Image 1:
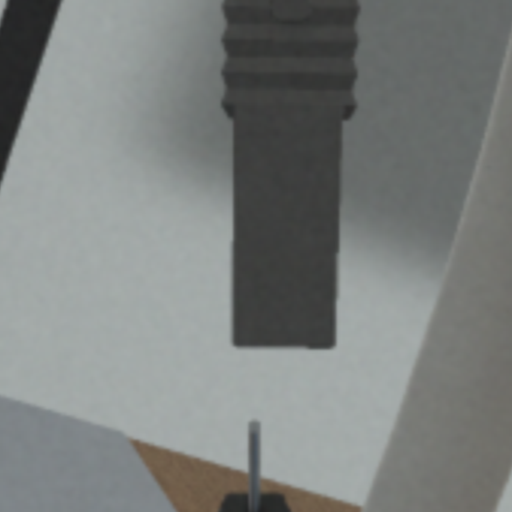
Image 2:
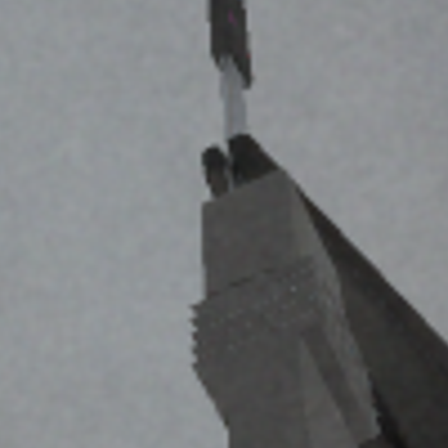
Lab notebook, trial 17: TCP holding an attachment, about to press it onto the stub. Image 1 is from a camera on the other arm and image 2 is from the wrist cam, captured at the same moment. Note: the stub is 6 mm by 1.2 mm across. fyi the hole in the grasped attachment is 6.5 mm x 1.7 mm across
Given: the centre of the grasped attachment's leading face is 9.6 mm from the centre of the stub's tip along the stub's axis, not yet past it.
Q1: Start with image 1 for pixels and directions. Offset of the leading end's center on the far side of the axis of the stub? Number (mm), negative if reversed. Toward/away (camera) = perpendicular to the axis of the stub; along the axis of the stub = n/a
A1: 0.1

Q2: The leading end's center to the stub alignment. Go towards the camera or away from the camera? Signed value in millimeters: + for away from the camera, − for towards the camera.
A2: -0.1

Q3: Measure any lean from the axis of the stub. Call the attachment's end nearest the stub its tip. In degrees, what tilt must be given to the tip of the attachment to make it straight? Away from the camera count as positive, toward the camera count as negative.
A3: +2°

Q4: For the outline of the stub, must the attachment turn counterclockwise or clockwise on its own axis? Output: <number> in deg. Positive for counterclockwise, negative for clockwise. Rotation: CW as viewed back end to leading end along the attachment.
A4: 2

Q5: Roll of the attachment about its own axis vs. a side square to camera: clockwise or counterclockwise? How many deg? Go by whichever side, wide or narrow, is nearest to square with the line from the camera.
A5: 0 deg
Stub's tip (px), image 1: (254, 426)
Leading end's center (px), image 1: (283, 340)
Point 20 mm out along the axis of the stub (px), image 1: (254, 242)
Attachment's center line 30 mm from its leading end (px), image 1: (290, 49)
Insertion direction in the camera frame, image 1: [0.00, 0.97, 0.24]
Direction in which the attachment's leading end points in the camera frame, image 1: [-0.02, 0.98, 0.20]
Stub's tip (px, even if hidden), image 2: (243, 217)
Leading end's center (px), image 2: (270, 241)
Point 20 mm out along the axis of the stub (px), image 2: (249, 298)
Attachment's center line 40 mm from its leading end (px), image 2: (290, 422)
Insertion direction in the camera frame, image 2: [-0.07, -0.55, 0.83]
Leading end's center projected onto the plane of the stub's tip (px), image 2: (266, 205)
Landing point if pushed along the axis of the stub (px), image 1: (283, 426)
